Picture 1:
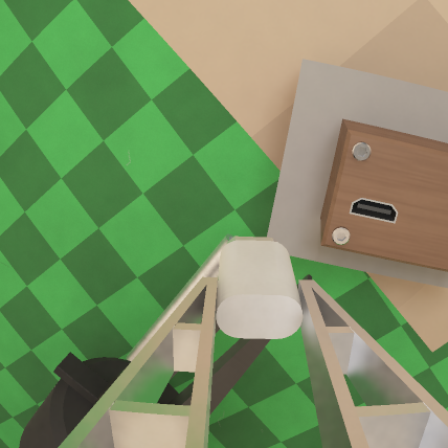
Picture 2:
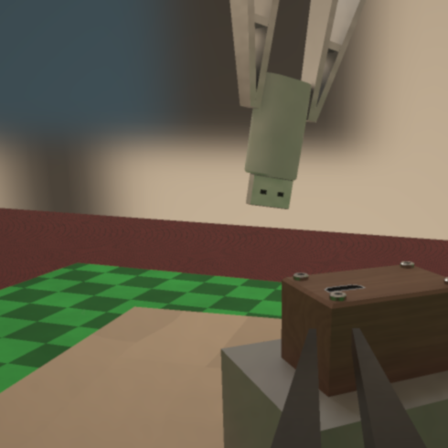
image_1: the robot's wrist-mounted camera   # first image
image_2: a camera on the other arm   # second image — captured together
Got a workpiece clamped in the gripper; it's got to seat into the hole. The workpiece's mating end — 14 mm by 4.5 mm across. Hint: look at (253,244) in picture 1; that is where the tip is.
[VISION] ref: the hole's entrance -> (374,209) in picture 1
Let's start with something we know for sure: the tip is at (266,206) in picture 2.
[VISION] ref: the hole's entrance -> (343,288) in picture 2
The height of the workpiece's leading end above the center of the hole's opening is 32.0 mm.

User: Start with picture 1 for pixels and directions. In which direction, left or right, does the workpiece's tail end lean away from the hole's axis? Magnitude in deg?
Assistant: Right, 9 deg
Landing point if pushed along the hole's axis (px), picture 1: (266,209)
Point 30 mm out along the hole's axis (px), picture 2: (347,204)
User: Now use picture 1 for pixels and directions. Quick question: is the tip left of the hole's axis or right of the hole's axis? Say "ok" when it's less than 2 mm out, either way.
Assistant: Left
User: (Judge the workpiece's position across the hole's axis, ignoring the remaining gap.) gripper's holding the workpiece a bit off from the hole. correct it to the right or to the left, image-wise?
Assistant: to the right
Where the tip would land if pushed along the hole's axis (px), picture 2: (266,305)
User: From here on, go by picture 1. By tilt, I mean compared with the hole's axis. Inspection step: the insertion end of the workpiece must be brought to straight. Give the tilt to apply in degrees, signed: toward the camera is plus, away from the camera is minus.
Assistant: -2°
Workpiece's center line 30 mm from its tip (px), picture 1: (258,300)
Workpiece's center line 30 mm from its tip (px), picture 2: (281,103)
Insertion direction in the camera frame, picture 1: [0.16, -0.24, 0.96]
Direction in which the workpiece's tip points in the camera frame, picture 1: [0.00, -0.27, 0.96]
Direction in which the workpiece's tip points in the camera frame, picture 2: [-0.17, 0.95, 0.27]
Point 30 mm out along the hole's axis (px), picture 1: (386,242)
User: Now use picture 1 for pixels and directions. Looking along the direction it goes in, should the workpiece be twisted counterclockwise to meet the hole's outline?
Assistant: No.
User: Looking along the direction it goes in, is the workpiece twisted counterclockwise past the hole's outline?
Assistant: Yes.
